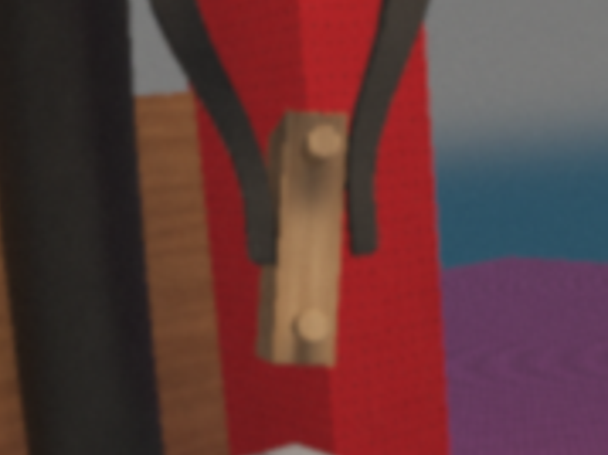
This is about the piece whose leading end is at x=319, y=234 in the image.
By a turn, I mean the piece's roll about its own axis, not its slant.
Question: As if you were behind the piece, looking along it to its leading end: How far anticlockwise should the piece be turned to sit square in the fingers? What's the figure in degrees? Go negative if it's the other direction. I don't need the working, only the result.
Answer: -8.6
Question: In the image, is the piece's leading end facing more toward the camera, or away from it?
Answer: Toward
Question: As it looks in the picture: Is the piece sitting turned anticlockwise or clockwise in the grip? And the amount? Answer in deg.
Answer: Clockwise, 8.6°
